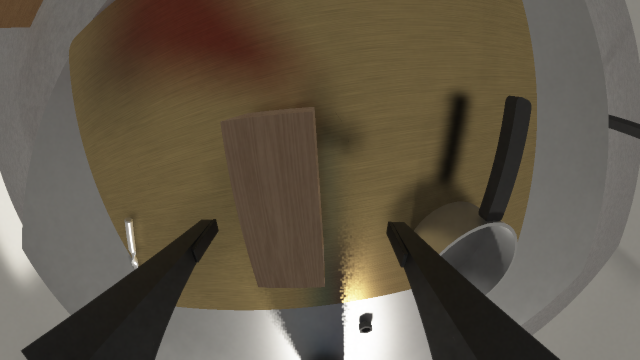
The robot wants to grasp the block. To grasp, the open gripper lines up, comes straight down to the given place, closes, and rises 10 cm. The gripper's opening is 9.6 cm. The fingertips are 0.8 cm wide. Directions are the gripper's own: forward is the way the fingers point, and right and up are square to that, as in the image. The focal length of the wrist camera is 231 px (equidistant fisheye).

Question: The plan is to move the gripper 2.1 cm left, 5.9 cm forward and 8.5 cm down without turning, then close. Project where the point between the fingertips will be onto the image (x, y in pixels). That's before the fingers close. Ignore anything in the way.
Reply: [286, 268]

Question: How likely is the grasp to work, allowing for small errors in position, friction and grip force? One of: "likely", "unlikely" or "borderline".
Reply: borderline
